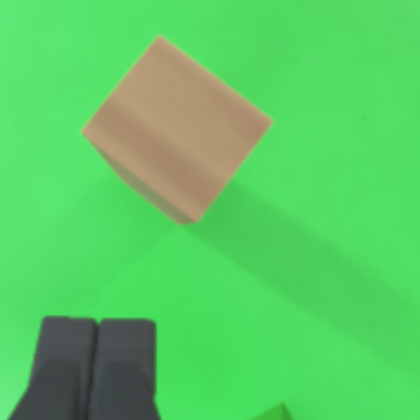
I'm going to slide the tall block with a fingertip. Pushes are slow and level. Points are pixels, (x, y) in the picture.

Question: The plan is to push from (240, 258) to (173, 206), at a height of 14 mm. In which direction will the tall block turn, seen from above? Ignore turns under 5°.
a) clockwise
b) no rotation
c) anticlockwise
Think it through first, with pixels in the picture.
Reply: In the picture, it goes mostly left.
The center of mass is at (172, 161). Projected to the push's height, it's at (170, 174).
The push's line passes below the center of mass.
Pushing left, below the center of mass, turns it clockwise.
Answer: a
